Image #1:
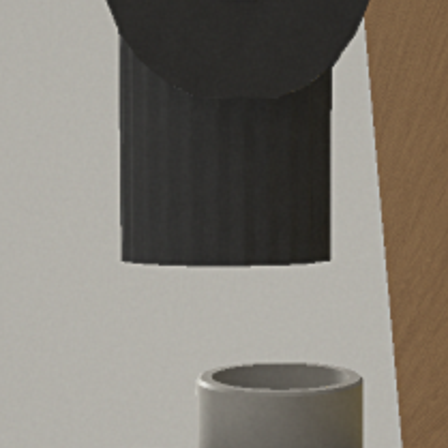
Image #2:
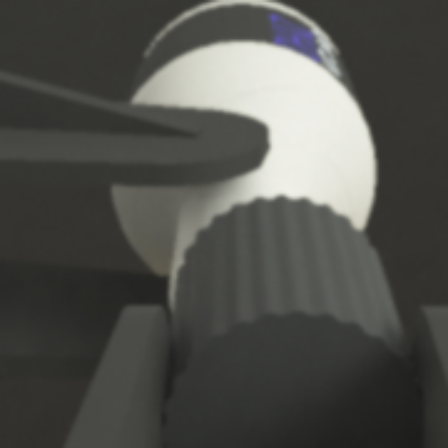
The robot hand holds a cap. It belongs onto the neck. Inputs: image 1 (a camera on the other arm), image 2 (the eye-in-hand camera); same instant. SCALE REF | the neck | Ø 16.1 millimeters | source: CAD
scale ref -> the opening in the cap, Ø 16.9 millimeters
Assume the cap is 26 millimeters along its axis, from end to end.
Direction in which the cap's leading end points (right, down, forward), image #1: [0.00, 1.00, 0.07]
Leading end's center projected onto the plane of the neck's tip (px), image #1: (227, 369)
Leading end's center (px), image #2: (279, 293)
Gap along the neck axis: 11 mm
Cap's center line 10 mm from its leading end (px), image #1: (226, 158)
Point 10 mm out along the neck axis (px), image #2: (243, 338)
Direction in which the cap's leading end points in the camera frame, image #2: [0.00, -0.24, 0.97]
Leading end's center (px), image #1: (226, 259)
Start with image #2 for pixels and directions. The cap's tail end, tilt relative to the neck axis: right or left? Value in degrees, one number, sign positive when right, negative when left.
1
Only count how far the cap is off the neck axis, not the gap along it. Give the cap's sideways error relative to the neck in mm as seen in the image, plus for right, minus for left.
+4 mm
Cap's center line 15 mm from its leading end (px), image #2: (287, 367)
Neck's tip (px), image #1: (280, 375)
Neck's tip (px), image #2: (243, 296)
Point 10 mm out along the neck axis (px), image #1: (280, 272)
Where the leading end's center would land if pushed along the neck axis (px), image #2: (276, 250)
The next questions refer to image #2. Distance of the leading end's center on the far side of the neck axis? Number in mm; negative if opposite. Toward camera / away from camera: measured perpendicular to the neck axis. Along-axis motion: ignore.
-5
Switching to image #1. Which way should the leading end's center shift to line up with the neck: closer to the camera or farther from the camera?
Closer
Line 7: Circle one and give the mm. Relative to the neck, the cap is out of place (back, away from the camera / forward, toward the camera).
Back, away from the camera, 4 mm
